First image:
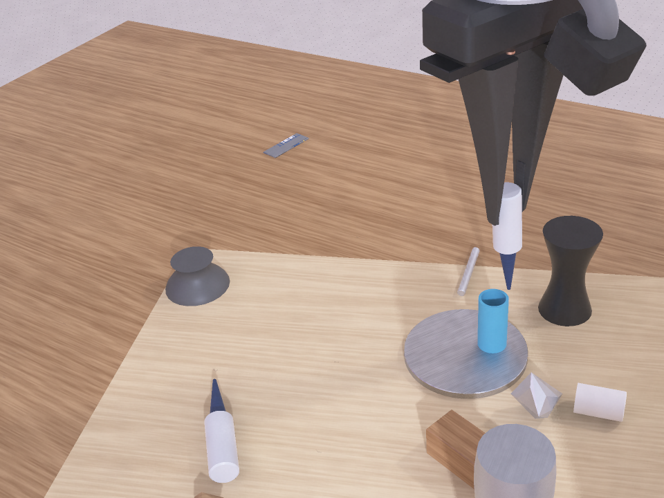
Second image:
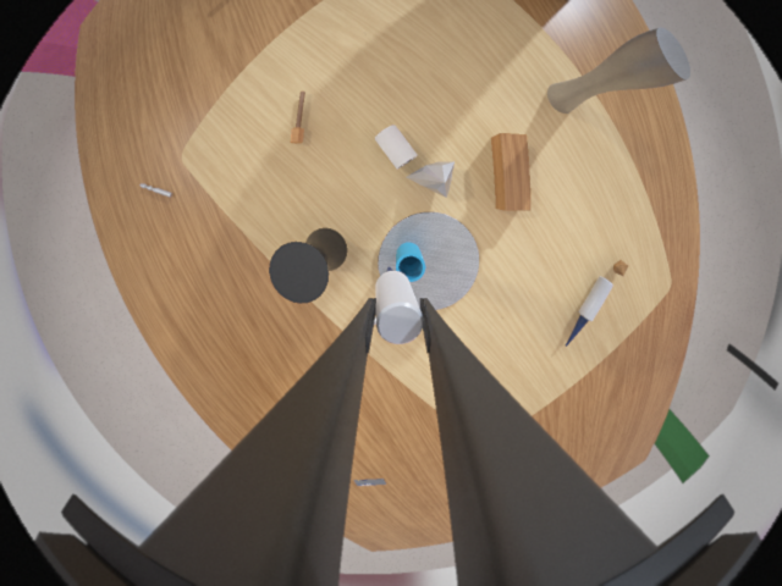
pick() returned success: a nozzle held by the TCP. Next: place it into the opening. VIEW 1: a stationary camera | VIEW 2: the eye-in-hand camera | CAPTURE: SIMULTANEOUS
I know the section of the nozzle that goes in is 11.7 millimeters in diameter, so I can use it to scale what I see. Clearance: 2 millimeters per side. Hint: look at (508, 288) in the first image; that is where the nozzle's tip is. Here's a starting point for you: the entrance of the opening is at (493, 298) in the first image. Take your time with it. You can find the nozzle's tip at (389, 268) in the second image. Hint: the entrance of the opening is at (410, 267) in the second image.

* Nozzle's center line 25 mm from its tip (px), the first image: (508, 259)
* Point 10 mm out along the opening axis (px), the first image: (494, 286)
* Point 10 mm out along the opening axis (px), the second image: (411, 272)
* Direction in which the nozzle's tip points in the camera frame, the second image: [-0.08, -0.36, 0.93]
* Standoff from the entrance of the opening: 0.2 mm
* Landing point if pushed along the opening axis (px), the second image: (389, 268)
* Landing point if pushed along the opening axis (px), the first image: (508, 288)
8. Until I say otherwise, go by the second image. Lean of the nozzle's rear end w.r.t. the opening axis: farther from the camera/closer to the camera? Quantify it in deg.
0 degrees
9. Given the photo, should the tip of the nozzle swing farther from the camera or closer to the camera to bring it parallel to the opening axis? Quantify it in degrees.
0 degrees
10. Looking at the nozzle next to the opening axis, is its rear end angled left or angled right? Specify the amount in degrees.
5 degrees right
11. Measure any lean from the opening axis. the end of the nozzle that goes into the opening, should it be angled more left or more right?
right
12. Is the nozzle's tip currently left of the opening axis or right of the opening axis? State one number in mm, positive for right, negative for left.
-13.8
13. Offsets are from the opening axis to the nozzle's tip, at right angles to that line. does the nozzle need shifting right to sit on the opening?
yes
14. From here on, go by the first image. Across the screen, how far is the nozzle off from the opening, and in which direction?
9.4 mm to the right
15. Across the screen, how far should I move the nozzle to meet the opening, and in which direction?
9.4 mm to the left
